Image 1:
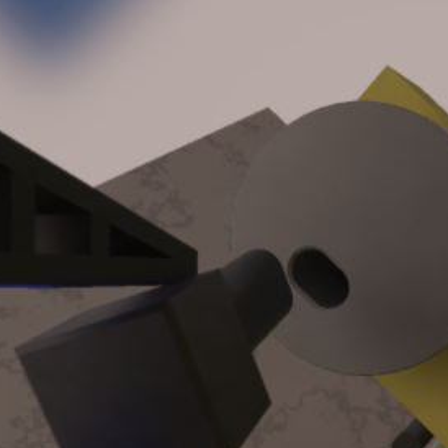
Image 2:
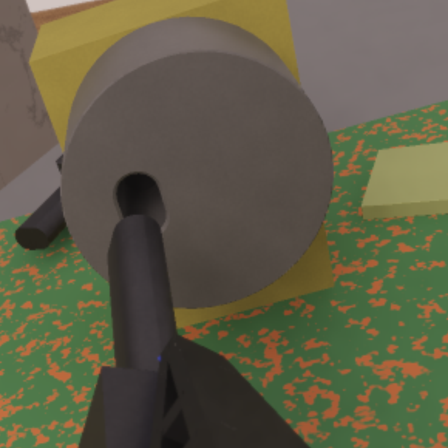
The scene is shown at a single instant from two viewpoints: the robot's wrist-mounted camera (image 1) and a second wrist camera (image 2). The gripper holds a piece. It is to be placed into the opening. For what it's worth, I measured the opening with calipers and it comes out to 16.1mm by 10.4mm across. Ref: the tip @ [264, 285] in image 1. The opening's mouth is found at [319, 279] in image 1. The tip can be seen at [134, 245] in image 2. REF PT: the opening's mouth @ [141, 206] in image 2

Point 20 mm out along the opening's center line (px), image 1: [286, 287]
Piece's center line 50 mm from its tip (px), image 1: [169, 365]
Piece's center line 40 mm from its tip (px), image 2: [150, 388]
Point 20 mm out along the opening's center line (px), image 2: [144, 245]
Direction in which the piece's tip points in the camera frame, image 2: [-0.09, -0.73, 0.68]
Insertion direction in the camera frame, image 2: [-0.05, -0.59, 0.80]
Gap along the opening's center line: 0.0243 m
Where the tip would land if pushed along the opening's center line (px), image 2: [131, 197]
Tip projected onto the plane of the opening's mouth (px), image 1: [306, 275]

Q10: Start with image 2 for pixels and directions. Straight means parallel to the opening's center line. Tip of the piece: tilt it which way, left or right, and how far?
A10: 2° to the right

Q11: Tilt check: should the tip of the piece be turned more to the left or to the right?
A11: right

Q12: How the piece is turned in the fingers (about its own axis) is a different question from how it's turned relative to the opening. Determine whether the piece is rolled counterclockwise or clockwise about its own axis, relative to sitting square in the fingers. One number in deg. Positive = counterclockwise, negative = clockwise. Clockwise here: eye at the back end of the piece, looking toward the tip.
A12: 17

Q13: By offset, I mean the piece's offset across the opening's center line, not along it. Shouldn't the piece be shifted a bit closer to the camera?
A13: No

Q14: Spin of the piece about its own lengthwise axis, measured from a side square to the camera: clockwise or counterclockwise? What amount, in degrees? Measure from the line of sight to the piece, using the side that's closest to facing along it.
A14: Clockwise, 18°

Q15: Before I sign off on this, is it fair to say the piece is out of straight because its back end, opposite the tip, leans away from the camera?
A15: Yes

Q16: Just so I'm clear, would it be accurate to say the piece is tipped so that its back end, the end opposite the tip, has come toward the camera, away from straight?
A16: No

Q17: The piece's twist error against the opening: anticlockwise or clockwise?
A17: The twist error is clockwise.

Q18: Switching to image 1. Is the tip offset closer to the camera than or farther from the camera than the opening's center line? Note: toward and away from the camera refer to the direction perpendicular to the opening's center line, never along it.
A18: Farther

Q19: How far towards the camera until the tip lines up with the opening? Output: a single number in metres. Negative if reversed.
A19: 0.0029

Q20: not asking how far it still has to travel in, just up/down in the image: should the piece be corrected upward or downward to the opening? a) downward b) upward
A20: a

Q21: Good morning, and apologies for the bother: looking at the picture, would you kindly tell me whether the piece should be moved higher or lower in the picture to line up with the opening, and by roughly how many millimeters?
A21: Lower, by 1.5 mm
